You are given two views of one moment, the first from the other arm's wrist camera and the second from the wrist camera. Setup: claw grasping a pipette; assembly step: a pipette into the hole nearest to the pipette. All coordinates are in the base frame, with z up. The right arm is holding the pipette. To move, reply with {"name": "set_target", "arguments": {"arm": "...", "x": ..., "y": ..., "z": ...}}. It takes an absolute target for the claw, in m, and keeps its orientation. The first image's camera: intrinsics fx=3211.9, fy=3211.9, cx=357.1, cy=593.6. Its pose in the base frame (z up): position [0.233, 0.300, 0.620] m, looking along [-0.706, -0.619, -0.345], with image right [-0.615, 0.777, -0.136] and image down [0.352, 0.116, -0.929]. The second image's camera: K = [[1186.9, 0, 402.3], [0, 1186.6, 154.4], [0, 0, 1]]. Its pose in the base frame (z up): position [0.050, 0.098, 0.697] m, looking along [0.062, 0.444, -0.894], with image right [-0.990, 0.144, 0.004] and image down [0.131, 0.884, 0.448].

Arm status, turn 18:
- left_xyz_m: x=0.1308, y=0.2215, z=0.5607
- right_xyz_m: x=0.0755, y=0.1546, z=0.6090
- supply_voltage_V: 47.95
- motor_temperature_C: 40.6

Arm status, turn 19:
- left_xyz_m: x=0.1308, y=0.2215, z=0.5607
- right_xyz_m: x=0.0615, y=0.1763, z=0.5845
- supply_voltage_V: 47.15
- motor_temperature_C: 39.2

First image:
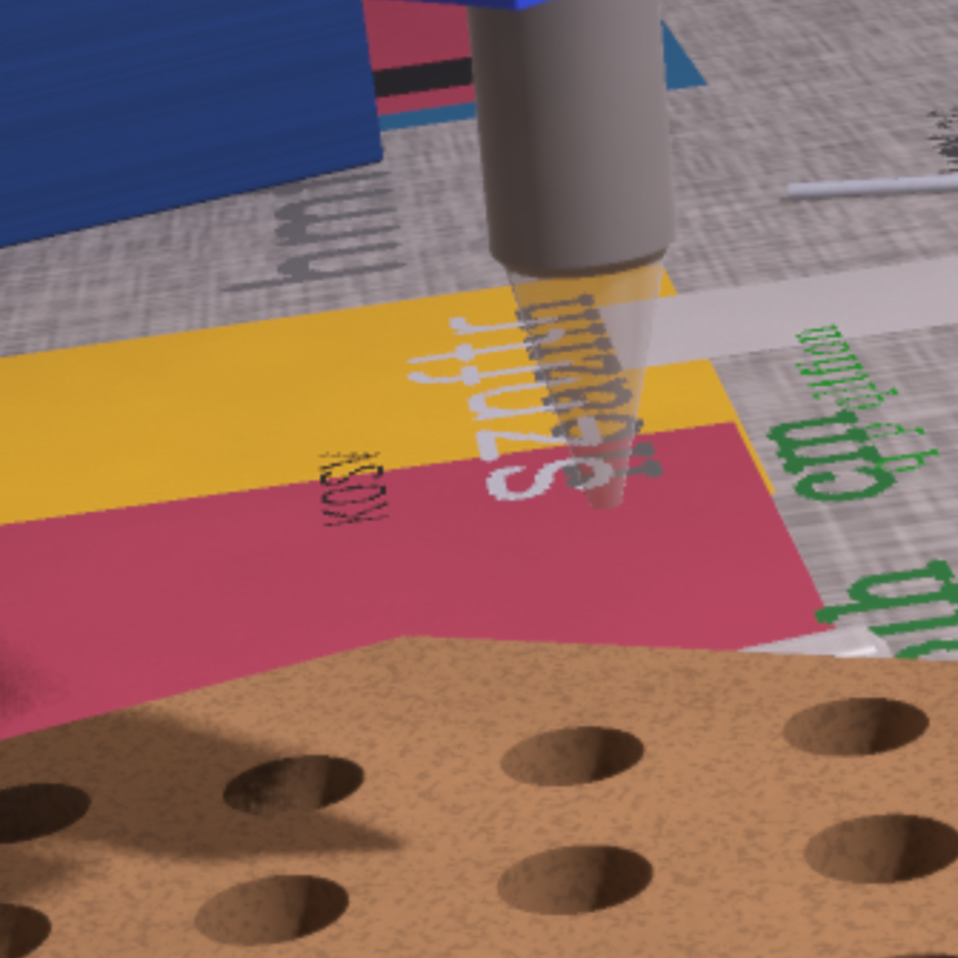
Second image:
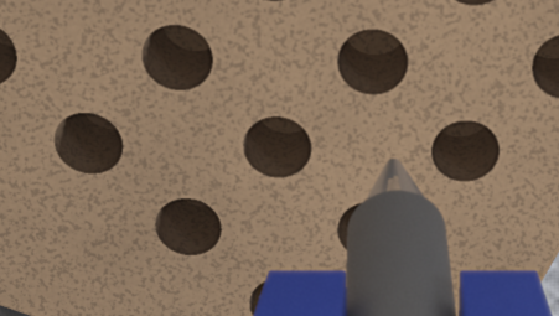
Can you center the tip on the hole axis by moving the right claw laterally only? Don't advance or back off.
{"name": "set_target", "arguments": {"arm": "right", "x": 0.0643, "y": 0.1717, "z": 0.5845}}
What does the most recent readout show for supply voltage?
47.15 V
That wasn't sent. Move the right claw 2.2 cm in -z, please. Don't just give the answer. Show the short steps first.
Now at x=0.0615, y=0.1763, z=0.5845
Move by x=0.0000, y=0.0000, z=-0.0220
x: 0.0615 + 0.0000 = 0.0615
y: 0.1763 + 0.0000 = 0.1763
z: 0.5845 - 0.0220 = 0.5625
So: {"name": "set_target", "arguments": {"arm": "right", "x": 0.0615, "y": 0.1763, "z": 0.5625}}
